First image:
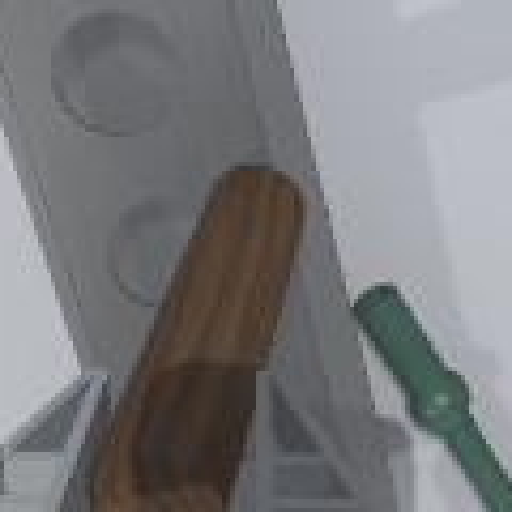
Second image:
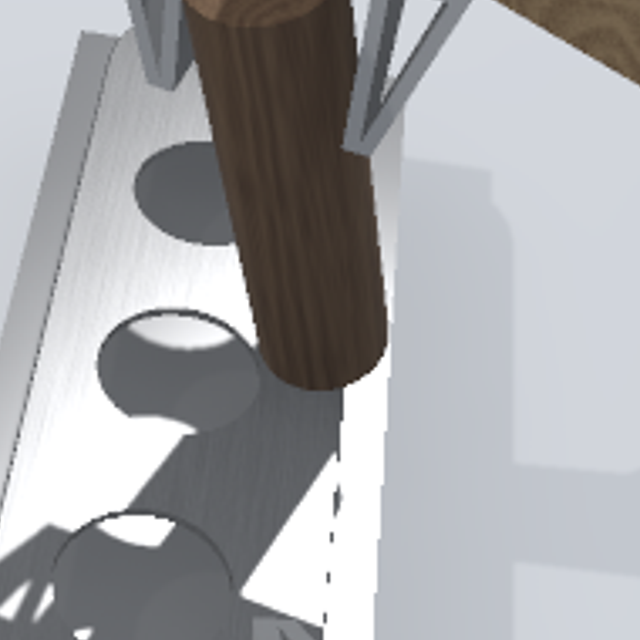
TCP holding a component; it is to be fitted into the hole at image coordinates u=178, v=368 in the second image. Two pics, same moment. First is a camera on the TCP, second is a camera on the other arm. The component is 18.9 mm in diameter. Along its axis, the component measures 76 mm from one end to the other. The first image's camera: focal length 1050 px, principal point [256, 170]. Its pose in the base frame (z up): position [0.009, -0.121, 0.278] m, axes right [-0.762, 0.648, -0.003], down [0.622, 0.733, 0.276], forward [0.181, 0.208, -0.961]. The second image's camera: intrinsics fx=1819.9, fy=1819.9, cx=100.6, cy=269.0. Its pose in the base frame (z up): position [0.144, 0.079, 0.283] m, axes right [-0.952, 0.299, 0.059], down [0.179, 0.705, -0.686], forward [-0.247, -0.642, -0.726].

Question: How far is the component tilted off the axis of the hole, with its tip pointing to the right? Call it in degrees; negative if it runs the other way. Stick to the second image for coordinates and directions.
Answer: 12
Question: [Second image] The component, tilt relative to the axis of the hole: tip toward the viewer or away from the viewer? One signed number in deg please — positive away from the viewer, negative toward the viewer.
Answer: 10
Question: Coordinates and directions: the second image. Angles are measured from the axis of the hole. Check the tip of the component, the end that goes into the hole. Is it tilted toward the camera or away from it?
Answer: Away from it
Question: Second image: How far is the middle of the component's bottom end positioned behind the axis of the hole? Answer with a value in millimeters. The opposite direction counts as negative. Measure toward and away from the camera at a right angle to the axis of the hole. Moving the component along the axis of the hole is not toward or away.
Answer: 7.3
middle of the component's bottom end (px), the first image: [257, 207]
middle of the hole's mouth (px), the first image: [167, 254]
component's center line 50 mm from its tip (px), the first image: [198, 376]
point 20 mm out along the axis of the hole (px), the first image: [158, 293]
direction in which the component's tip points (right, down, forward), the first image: [0.18, -0.47, 0.86]
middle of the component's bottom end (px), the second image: [323, 335]
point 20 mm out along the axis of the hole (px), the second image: [191, 273]
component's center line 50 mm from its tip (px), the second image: [286, 113]
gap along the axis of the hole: 4.6 mm
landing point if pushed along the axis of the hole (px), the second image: [318, 355]
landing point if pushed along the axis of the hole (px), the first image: [257, 200]
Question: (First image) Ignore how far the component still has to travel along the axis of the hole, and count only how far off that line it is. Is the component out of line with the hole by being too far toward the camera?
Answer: Yes
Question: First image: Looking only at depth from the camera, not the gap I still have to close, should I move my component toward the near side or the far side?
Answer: Toward the far side.
